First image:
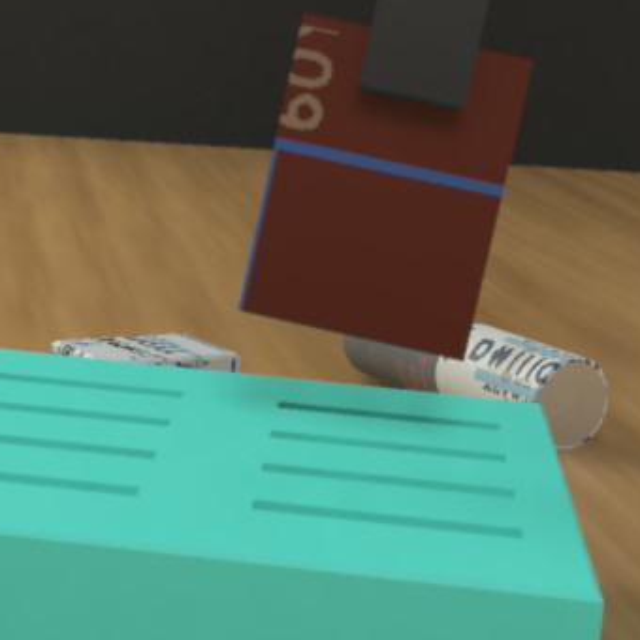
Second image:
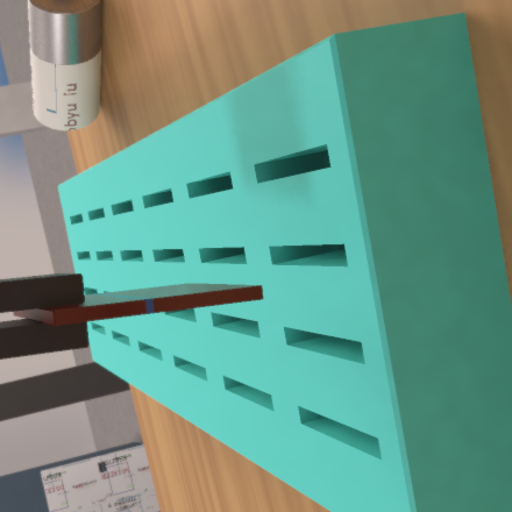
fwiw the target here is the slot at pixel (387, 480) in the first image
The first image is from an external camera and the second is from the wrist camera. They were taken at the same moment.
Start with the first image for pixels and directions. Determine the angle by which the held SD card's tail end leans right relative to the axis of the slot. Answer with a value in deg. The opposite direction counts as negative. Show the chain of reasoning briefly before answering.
Leading end at [350, 335]
20 mm back along its center line: [392, 148]
If it were straight, that would be at [367, 146]
The difference has a component of 24.6 px right
At about 9.74 px/mm, that's 24.6 / 9.74 = 2.5 mm
Its tail end leans asin(2.5 / 20) = 7° that way, so its leading end points left
Final answer: +7

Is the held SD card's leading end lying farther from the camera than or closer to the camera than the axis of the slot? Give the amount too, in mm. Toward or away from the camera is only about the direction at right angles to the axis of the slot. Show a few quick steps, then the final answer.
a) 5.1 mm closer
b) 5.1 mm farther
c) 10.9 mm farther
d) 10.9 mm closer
The first image: leading end at [350, 335], slot at [387, 480]
The second image: leading end at [224, 290], slot at [320, 343]
Let g be the gap along the axis, d the offset away from the first image's camera, and s the offset to the right in the first image
s ≈ -5.2 mm
In the first image it looks 14.6 mm out along the axis: 0.97 g + 0.25 d = 14.6
In the second image it looks -11.8 mm across the axis (down is positive): -0.97 d + 0.23 s = -11.8
Solving: g = 12.2 mm, d = 10.9 mm
Final answer: c

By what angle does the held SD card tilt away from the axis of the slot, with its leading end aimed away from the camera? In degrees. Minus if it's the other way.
-6

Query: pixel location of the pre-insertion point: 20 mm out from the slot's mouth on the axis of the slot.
[406, 284]

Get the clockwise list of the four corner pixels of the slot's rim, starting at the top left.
[263, 462], [514, 489], [515, 498], [261, 470]

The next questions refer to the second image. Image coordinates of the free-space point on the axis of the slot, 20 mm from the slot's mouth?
[202, 372]

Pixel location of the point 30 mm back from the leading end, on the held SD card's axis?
[44, 312]

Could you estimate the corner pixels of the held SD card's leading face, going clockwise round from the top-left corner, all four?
[190, 282], [263, 285], [264, 299], [191, 294]

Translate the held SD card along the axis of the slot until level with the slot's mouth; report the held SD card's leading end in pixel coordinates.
[293, 274]

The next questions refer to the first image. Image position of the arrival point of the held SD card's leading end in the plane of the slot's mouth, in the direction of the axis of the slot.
[339, 448]
